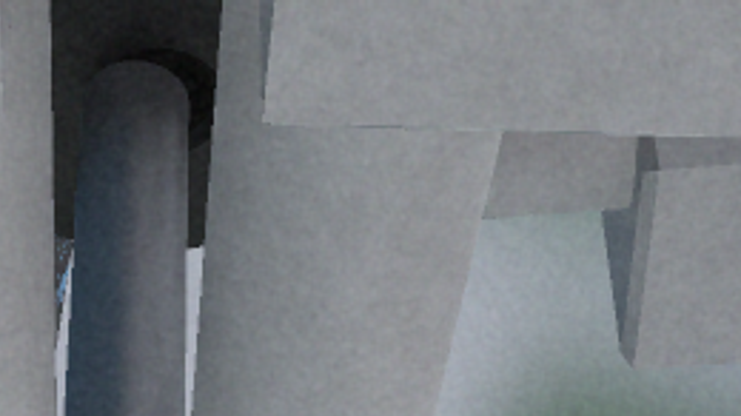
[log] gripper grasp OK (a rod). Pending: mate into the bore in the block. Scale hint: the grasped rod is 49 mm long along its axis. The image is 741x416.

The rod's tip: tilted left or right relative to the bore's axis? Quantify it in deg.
right, 0.2°

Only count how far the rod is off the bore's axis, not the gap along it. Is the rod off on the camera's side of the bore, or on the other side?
the camera's side

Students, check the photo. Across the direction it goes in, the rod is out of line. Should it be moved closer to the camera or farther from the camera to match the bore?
Farther
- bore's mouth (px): (157, 104)
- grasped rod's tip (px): (135, 104)
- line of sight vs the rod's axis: 40.8°
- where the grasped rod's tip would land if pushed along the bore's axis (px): (135, 92)
